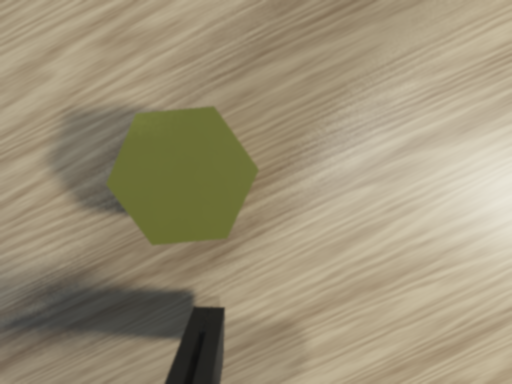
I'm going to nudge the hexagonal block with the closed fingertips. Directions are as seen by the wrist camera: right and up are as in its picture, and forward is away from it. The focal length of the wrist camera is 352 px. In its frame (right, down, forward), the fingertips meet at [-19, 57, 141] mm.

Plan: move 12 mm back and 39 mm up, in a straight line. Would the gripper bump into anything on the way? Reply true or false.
true
